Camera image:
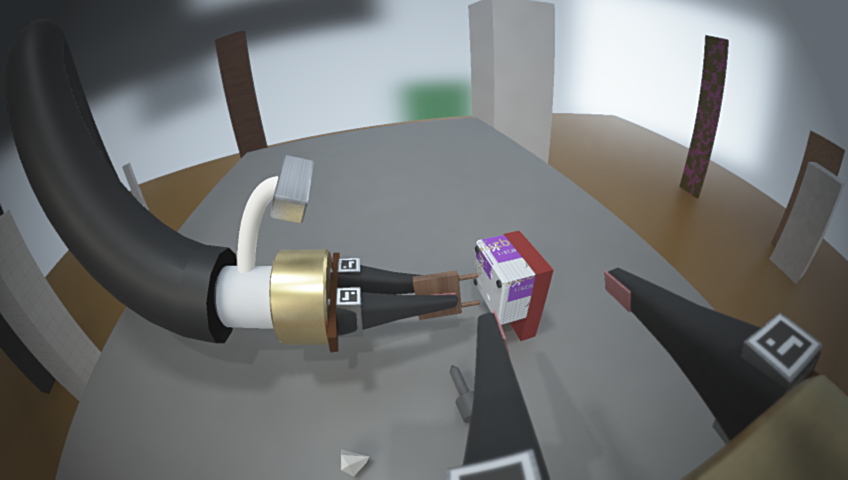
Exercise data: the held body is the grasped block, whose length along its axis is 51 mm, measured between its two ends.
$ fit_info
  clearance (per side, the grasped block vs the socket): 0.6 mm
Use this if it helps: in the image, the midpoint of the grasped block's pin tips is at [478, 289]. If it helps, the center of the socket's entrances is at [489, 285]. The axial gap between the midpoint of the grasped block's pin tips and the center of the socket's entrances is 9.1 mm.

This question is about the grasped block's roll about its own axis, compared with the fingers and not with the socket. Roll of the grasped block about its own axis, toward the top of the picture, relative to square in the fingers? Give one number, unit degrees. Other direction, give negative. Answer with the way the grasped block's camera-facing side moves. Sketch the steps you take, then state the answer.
Across its tip, its midline runs from [477, 272] to [479, 304]
Square in the fingers, that would run from [478, 275] to [478, 301]
So it's rolled about 15° toward the top of the picture
So: 15
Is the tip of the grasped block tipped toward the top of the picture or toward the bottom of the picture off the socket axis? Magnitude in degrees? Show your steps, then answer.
Tip at [478, 289]
10 mm back along its center line: [466, 291]
If it were straight, that would be at [466, 291]
The difference has a component of 0.9 px toward the top of the picture
At about 1.25 px/mm, that's 0.9 / 1.25 = 0.7 mm
Its rear end leans asin(0.7 / 10) = 4° that way, so its tip points toward the bottom of the picture
So: 4° down
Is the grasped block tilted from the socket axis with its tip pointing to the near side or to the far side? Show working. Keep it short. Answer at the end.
If it were straight, the grasped block would be seen about 73° from end-on
It's seen about 80° from end-on
Its rear end leans 80 - 73 = 7° to the far side, so its tip points to the near side
So: Near side
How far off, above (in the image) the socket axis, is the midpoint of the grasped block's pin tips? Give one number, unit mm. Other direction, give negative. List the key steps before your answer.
Tip at [478, 289], socket at [489, 285]
Gap along the axis ≈ 9.1 mm
Pushed straight in, it lands at [489, 286]
Its miss has a component of 0.8 px toward the bottom of the picture
Scale that way ≈ 1.24 px/mm
Offset = 0.8 / 1.24 = 0.6 mm
So: -0.6
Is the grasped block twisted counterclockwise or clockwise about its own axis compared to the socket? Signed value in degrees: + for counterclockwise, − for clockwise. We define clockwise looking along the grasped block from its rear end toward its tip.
15
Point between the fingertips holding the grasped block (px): [453, 292]
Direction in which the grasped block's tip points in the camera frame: [0.99, -0.14, 0.03]
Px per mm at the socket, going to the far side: 0.4
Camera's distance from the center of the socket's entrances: 25.3 cm
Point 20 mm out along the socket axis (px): [466, 291]
